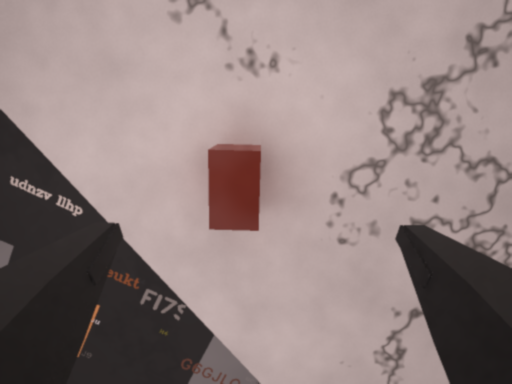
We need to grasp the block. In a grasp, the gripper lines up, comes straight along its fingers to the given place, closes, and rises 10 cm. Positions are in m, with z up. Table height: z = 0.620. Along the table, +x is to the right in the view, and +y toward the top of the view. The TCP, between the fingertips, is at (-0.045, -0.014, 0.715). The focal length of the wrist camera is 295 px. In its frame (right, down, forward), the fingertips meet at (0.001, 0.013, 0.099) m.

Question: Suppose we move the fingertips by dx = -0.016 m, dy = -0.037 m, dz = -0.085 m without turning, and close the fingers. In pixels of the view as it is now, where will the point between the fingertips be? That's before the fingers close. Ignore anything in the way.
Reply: (234, 236)

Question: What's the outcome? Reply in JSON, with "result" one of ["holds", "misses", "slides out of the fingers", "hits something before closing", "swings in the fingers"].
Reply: {"result": "misses"}

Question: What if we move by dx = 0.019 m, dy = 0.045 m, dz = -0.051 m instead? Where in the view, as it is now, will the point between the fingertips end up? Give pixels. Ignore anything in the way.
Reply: (299, 100)

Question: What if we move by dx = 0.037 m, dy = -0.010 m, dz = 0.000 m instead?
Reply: (366, 259)

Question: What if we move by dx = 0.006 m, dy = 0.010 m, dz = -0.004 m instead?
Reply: (275, 198)

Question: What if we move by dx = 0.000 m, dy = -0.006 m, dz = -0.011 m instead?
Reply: (258, 236)

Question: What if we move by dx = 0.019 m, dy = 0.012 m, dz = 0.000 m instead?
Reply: (316, 195)

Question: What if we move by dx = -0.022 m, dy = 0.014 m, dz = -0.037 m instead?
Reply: (209, 172)

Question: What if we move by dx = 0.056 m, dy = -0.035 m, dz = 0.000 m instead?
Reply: (411, 322)
